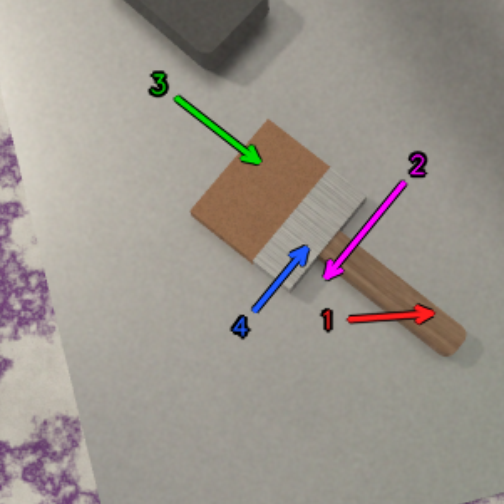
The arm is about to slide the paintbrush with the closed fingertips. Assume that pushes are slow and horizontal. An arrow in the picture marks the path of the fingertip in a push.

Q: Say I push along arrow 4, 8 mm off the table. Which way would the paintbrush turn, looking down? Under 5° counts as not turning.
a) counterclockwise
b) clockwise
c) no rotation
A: c
